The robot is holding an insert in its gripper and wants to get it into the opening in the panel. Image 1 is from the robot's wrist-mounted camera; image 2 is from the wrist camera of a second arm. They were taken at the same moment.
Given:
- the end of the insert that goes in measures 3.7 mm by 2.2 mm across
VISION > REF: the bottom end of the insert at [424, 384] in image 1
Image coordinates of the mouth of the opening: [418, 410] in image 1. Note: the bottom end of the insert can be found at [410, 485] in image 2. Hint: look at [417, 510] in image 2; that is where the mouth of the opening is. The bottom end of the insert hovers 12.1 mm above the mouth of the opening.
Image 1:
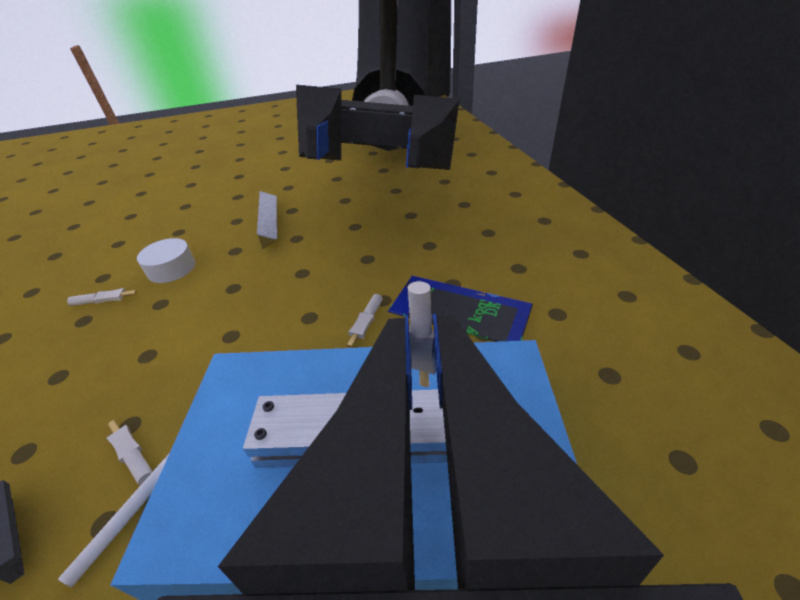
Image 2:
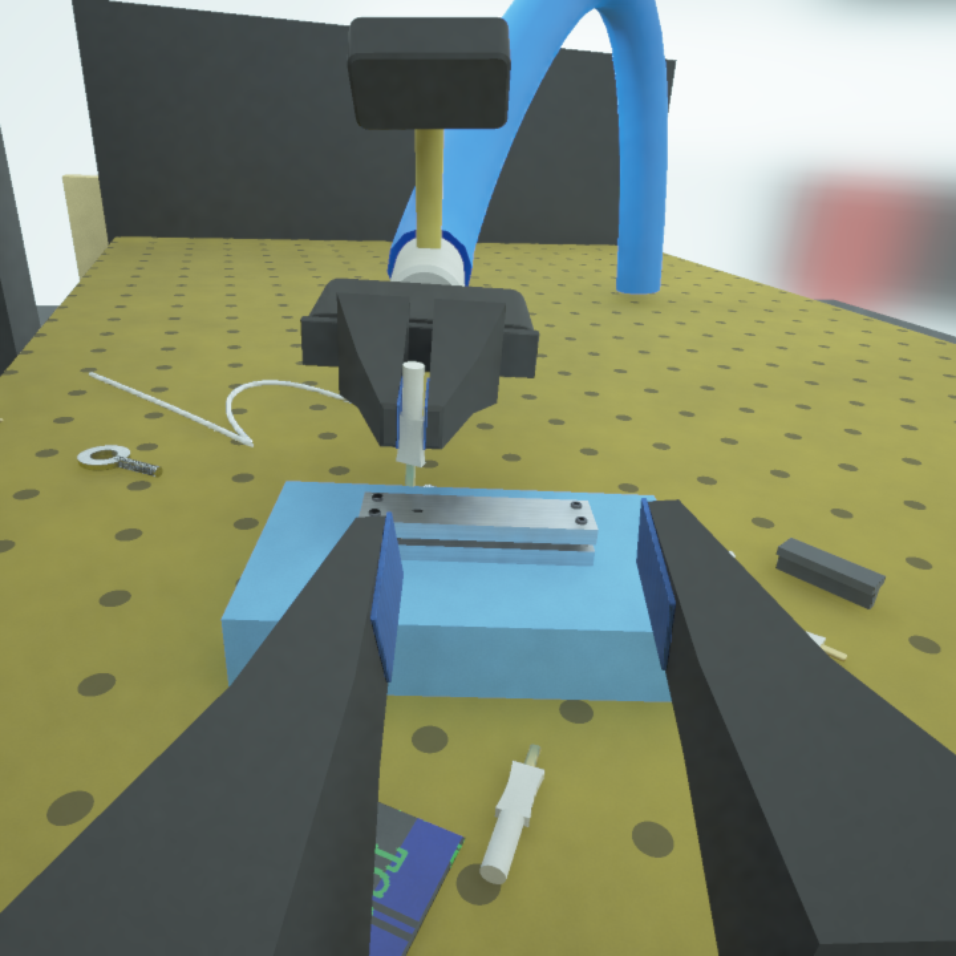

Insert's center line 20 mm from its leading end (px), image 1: [422, 346]
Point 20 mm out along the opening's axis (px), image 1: [416, 379]
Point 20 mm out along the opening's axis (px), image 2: [419, 461]
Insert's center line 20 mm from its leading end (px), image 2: [411, 435]
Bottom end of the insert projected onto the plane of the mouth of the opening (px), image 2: [409, 514]
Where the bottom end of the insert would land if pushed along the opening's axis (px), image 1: [425, 403]

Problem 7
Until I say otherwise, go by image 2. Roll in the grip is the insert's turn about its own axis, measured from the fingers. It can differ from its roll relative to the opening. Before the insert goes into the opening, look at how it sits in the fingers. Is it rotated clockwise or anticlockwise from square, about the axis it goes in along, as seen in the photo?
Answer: It's rotated clockwise from square.

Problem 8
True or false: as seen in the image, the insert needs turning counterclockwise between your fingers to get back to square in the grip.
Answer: True

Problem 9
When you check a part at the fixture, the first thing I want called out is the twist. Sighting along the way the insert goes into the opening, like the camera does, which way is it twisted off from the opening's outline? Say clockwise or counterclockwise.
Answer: clockwise

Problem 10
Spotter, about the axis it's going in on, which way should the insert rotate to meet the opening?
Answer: Counterclockwise

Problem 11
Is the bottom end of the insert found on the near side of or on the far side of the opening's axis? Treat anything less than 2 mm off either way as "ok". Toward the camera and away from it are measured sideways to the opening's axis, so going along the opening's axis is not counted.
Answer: Near side

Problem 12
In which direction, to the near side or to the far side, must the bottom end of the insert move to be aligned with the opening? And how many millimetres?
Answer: 3 mm to the far side

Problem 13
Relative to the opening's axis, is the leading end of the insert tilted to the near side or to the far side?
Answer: Far side

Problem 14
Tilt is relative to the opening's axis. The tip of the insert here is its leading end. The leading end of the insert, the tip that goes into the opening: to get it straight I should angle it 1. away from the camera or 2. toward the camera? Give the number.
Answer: 2

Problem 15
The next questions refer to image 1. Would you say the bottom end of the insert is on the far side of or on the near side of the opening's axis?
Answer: Far side

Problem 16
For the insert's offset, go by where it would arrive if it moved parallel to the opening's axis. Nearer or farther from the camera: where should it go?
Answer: nearer
